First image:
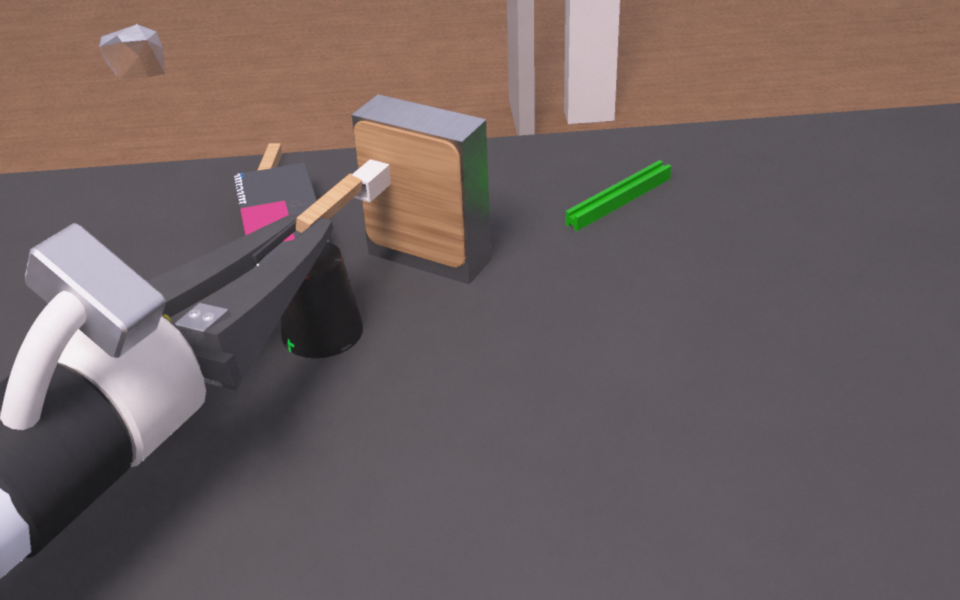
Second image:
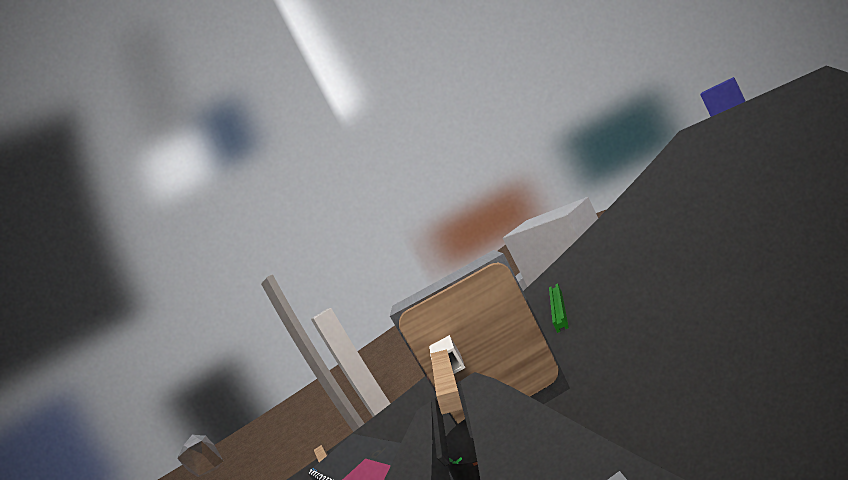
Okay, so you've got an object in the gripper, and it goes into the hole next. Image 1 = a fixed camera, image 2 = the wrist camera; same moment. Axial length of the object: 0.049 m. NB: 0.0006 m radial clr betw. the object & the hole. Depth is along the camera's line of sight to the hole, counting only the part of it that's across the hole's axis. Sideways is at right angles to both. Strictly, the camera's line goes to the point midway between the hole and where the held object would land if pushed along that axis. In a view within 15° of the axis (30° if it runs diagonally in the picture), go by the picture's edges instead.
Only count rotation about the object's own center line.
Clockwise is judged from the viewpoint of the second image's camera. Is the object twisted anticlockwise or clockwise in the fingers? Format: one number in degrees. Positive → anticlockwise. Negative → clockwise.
-22
